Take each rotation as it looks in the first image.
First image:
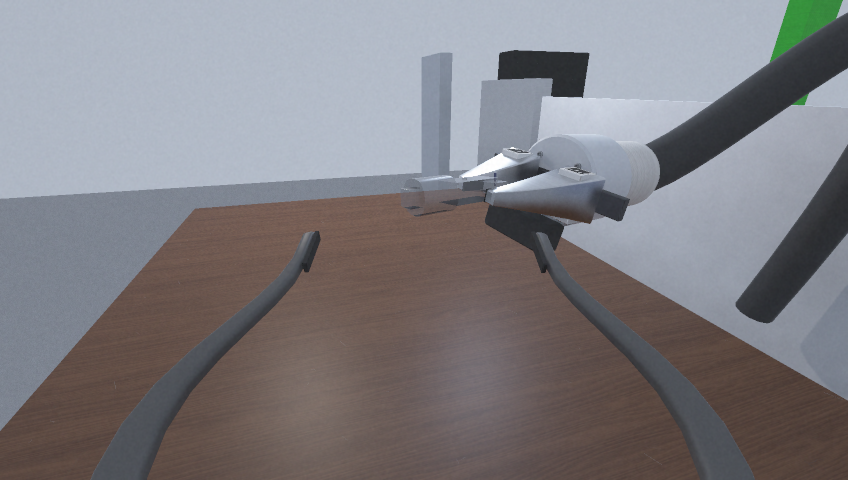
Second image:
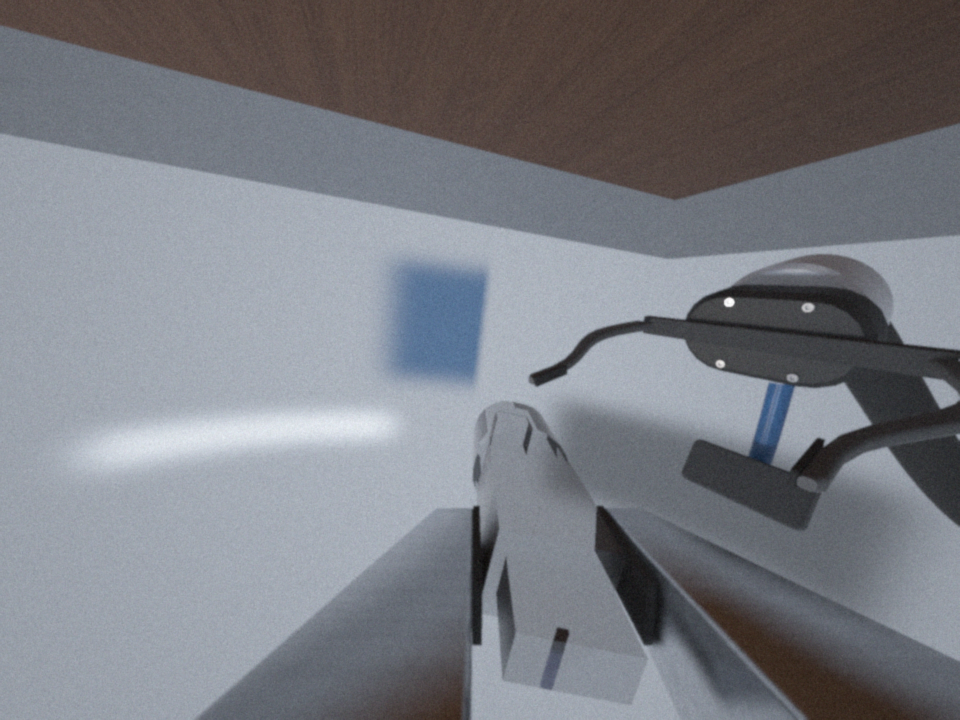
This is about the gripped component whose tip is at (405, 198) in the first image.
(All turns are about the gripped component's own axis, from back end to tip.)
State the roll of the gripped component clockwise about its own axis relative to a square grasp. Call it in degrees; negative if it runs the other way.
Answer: -12.6
